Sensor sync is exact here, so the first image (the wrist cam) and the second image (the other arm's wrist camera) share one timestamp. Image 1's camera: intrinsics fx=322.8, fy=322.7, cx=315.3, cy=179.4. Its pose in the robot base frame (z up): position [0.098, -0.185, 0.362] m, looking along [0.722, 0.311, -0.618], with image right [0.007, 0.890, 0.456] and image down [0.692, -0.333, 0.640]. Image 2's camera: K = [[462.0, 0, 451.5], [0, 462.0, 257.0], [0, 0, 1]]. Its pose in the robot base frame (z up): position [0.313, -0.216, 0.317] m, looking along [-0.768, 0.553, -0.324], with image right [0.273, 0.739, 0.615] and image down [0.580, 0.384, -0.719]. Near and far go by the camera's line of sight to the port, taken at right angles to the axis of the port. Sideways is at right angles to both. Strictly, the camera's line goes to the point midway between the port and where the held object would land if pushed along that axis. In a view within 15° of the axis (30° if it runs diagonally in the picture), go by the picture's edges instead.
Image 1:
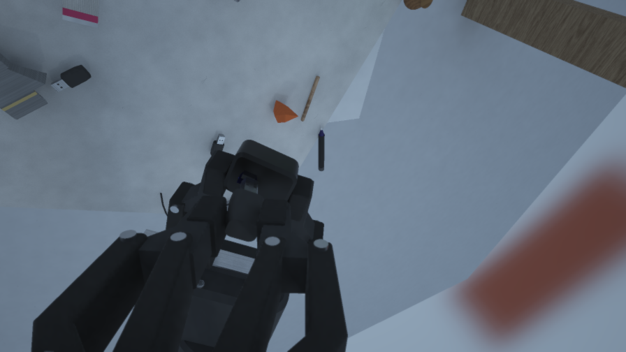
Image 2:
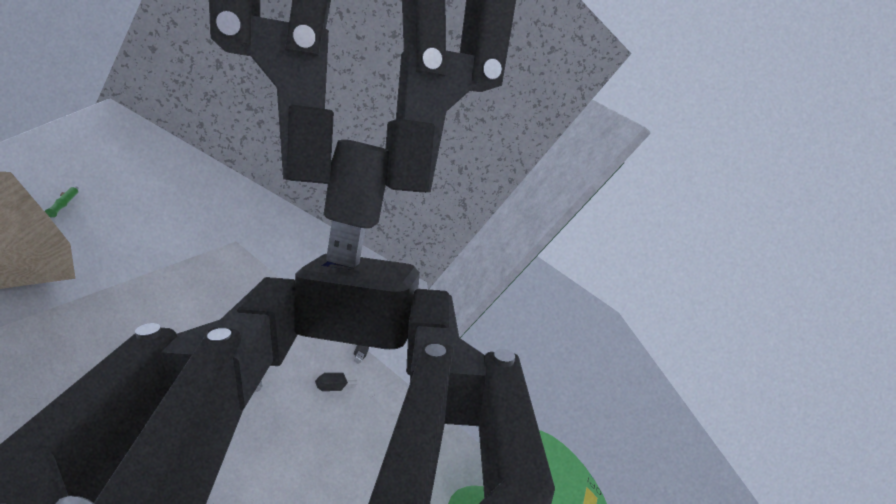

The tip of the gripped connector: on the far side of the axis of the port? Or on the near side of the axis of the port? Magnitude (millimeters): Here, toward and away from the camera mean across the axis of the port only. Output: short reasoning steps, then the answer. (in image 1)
Image 1: tip at [249, 184], port at [247, 179]
Image 2: tip at [344, 261], port at [340, 264]
Let g be the gap along the axis, d the offset away from image 1's camera, and s the offset to the right in image 1
s ≈ 1.6 mm
In image 1 it looks 2.0 mm out along the axis: 0.49 g + 0.87 d - 0.01 s = 2.0
In image 2 it looks 0.9 mm out along the axis: 0.96 g - 0.28 d - 0.09 s = 0.9
Solving: g = 1.5 mm, d = 1.5 mm
Answer: far side, 1.5 mm
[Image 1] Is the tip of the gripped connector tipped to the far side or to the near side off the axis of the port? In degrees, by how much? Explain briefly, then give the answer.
Tip at [249, 184]
30 mm back along its center line: [242, 227]
If it were straight, that would be at [234, 221]
The difference has a component of 2.8 px to the far side
At about 2.12 px/mm, that's 2.8 / 2.12 = 1.3 mm
Its back end leans asin(1.3 / 30) = 2° that way, so its tip points to the near side
Answer: near side, 2°
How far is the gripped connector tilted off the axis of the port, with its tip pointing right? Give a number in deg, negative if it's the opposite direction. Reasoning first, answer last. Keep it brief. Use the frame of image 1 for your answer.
Tip at [249, 184]
30 mm back along its center line: [242, 227]
If it were straight, that would be at [234, 221]
The difference has a component of 10.0 px right
At about 2.64 px/mm, that's 10.0 / 2.64 = 3.8 mm
Its back end leans asin(3.8 / 30) = 7° that way, so its tip points left
Answer: -7
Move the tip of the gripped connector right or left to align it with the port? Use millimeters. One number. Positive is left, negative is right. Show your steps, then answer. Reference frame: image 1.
Tip at [249, 184], port at [247, 179]
Gap along the axis ≈ 1.5 mm
Pushed straight in, it lands at [250, 183]
Its miss has a component of 3.5 px right
Scale that way ≈ 2.18 px/mm
Offset = 3.5 / 2.18 = 1.6 mm
Answer: 1.6
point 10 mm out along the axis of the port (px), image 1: [243, 189]
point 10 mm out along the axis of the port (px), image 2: [342, 229]
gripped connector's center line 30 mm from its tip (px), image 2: [362, 153]
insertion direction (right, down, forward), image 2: [-0.10, 0.96, 0.26]
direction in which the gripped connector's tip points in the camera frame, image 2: [-0.22, 0.92, 0.31]
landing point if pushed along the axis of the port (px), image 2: [344, 266]
